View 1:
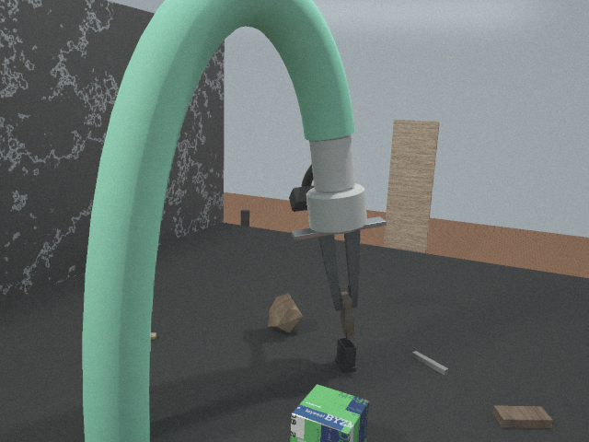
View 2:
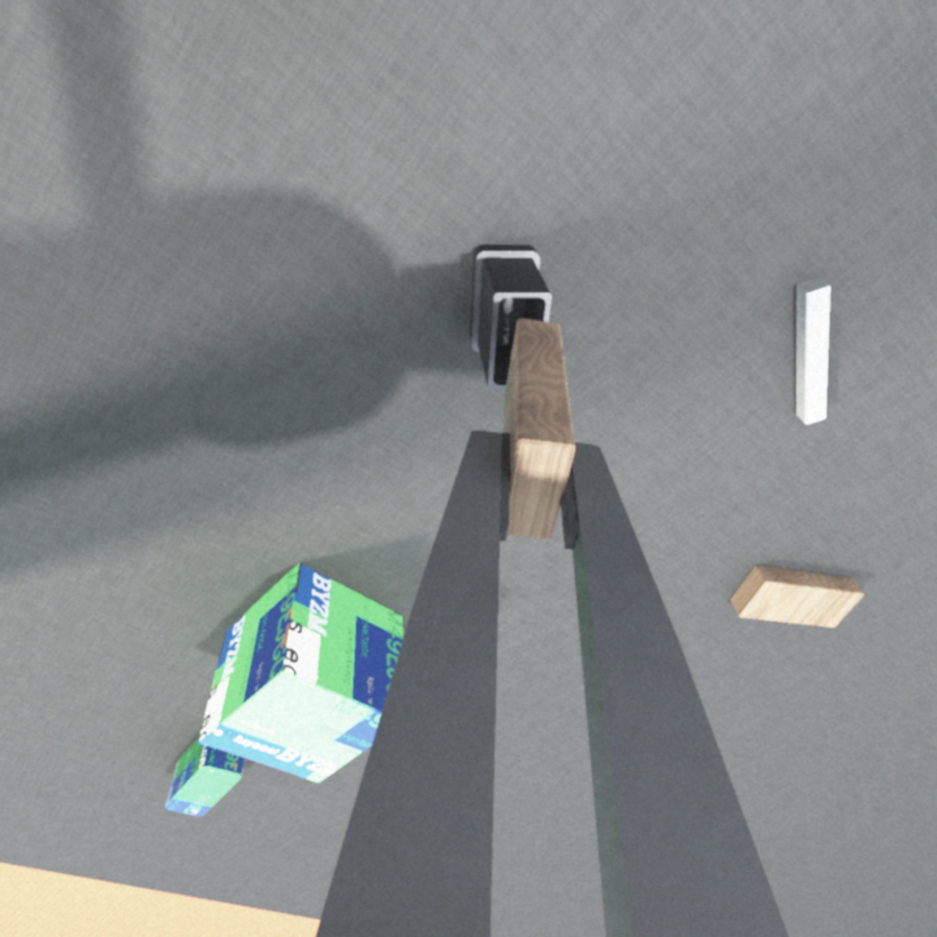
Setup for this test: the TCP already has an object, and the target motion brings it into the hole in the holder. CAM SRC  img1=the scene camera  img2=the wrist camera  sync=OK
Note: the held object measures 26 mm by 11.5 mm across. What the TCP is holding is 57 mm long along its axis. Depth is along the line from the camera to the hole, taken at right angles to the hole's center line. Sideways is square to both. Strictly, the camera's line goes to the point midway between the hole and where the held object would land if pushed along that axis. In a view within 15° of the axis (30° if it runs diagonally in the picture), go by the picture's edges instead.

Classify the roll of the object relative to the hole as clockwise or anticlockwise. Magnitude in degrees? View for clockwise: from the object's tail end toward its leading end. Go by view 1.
clockwise, 4°
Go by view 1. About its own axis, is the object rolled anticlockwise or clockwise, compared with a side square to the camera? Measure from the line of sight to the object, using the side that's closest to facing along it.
anticlockwise
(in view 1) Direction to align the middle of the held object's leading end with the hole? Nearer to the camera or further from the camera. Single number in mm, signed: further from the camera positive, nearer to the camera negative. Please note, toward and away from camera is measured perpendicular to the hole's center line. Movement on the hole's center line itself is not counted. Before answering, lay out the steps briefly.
View 1: leading end at [348, 334], hole at [346, 342]
View 2: leading end at [530, 363], hole at [518, 343]
Let g be the gap along the axis, d the offset away from view 1's camera, and s the offset to the right in view 1
s ≈ 1.3 mm
In view 1 it looks 11.3 mm out along the axis: 0.89 g + 0.46 d = 11.3
In view 2 it looks 6.3 mm out along the axis: 0.48 g - 0.62 d + 0.62 s = 6.3
Solving: g = 12.3 mm, d = 0.7 mm
So: -0.7
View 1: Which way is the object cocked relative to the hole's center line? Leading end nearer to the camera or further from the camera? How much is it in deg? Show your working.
If it were straight, the object would be seen about 64° from end-on
It's seen about 60° from end-on
Its tail end leans 64 - 60 = 4° nearer to the camera, so its leading end points further from the camera
So: further, 4°
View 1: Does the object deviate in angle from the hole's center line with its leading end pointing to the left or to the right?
right
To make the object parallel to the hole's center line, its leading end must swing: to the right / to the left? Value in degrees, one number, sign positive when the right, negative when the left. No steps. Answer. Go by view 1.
-8
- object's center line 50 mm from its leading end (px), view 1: [345, 300]
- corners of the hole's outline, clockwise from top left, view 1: [338, 338], [347, 337], [355, 347], [345, 348]
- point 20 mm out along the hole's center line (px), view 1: [347, 329]
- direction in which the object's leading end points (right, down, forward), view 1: [0.11, 0.95, 0.28]
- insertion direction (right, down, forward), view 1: [-0.04, 0.97, 0.23]
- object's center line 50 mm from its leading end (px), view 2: [535, 474]
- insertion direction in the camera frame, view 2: [-0.10, -0.61, 0.79]
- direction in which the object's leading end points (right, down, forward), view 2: [0.06, -0.61, 0.79]
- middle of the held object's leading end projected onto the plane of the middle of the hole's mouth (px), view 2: [523, 342]
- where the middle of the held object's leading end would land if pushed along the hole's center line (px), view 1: [347, 342]
